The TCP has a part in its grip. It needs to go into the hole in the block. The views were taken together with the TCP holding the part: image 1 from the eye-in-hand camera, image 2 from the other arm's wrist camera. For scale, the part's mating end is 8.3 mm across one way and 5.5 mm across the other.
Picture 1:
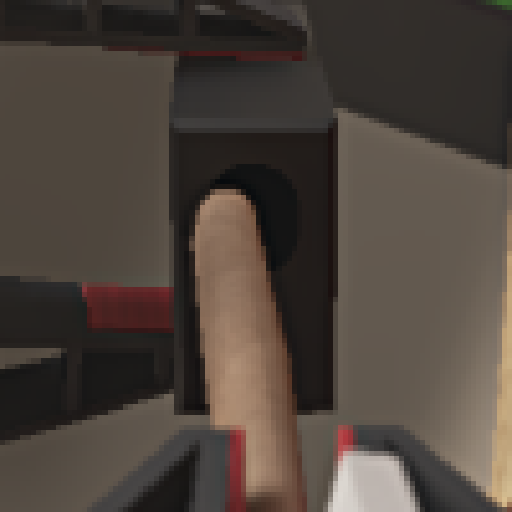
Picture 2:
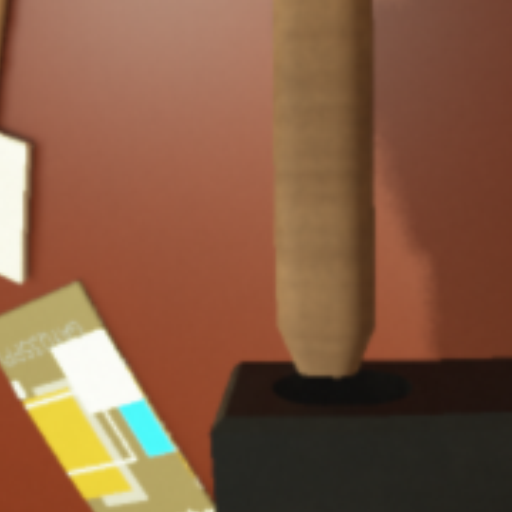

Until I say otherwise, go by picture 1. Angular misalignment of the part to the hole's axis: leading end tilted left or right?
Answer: Left
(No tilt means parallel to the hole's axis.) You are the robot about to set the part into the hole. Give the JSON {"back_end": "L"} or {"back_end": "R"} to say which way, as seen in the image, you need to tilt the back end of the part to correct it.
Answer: {"back_end": "L"}
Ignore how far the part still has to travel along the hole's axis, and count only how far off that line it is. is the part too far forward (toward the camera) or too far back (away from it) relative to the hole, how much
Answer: too far forward, 1.3 mm
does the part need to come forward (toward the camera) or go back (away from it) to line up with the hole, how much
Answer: back, 1.3 mm
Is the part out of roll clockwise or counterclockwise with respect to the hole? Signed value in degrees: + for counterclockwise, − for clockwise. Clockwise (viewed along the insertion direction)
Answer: -11
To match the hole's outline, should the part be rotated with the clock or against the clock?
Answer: against
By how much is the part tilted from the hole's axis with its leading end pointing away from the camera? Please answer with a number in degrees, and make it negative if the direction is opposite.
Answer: 1
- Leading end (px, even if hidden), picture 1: [221, 217]
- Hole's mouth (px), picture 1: [251, 220]
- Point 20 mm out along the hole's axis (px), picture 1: [256, 292]
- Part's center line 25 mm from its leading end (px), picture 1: [236, 309]
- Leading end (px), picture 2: [327, 370]
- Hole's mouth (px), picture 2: [342, 386]
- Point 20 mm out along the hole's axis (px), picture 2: [341, 161]
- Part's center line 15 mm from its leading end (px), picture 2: [324, 193]
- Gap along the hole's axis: 2.6 mm
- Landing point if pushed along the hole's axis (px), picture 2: [328, 398]
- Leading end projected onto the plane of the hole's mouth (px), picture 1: [221, 209]
